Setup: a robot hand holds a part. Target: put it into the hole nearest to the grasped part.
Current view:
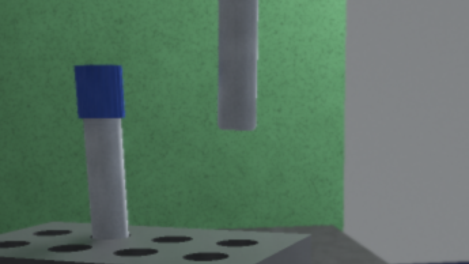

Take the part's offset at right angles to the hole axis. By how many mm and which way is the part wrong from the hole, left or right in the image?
0.7 mm right

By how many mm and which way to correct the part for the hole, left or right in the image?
0.7 mm left

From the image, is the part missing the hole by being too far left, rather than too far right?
No

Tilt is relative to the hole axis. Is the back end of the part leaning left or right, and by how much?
Right, 2°

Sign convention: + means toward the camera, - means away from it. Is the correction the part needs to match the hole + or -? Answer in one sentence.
The correction is +.

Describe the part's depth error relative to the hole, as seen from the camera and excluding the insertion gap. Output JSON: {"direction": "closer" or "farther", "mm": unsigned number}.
{"direction": "farther", "mm": 3.8}
